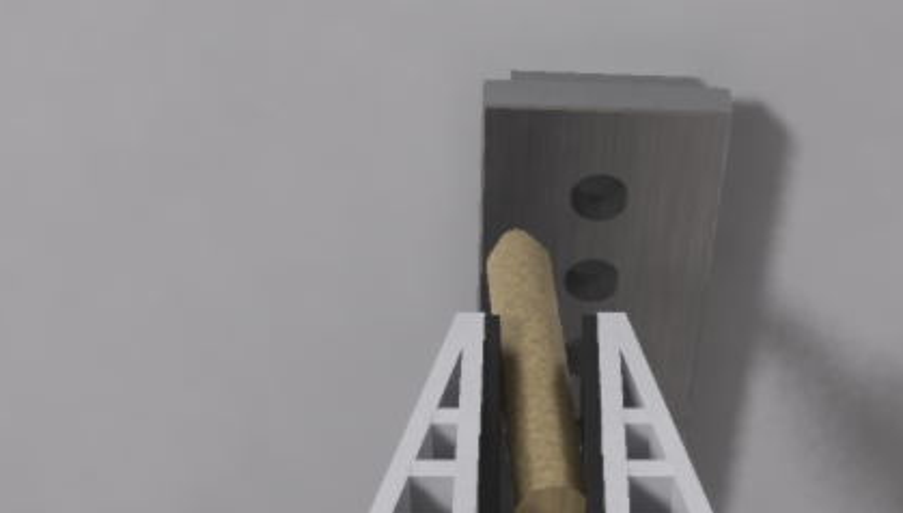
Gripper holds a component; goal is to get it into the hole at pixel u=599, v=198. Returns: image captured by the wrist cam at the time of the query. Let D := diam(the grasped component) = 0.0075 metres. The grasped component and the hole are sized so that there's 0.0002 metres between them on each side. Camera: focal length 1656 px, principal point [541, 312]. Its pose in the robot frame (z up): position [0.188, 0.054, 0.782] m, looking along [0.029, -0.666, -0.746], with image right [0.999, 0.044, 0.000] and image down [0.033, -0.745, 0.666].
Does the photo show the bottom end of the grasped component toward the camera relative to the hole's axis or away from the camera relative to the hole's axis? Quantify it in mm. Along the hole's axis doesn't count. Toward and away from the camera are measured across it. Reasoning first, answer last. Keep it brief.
Tip at [515, 242], hole at [599, 198]
Gap along the axis ≈ 19.8 mm
Pushed straight in, it lands at [517, 144]
Its miss has a component of 54.7 px toward the camera
Scale that way ≈ 6.19 px/mm
Offset = 54.7 / 6.19 = 8.8 mm
Answer: 8.8 mm toward
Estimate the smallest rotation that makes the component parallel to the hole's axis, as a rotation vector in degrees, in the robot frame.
[5, -5, 0]
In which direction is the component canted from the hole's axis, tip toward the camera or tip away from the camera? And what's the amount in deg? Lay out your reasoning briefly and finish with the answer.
Tip at [515, 242]
30 mm back along its center line: [538, 407]
If it were straight, that would be at [512, 423]
The difference has a component of 14.8 px toward the camera
At about 6.71 px/mm, that's 14.8 / 6.71 = 2.2 mm
Its back end leans asin(2.2 / 30) = 4° that way, so its tip points away from the camera
Answer: 4 deg away
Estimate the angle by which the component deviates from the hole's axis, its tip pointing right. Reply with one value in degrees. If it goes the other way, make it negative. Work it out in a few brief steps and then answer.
Tip at [515, 242]
30 mm back along its center line: [538, 407]
If it were straight, that would be at [512, 423]
The difference has a component of 26.1 px right
At about 9.52 px/mm, that's 26.1 / 9.52 = 2.7 mm
Its back end leans asin(2.7 / 30) = 5° that way, so its tip points left
Answer: -5
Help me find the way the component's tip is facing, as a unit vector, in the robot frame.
[-0.09, -0.08, -0.99]
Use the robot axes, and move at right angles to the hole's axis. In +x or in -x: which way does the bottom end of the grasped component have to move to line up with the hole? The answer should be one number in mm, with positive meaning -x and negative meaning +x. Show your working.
Move right ≈ 10.5 mm, along [1.00, 0.06, 0.00]
Move away from the camera ≈ 8.8 mm, along [0.06, -1.00, 0.00]
x: 10.5 × 1.0 + 8.8 × 0.06 = 11.0 mm
Answer: -11.0
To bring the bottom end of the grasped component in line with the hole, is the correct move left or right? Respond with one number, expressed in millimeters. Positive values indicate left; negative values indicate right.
-10.5
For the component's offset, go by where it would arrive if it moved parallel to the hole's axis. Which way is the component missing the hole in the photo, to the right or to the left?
It's missing it to the left.
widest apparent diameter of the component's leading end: 32 px
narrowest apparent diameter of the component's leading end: 26 px
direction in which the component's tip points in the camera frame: [-0.09, -0.61, 0.79]
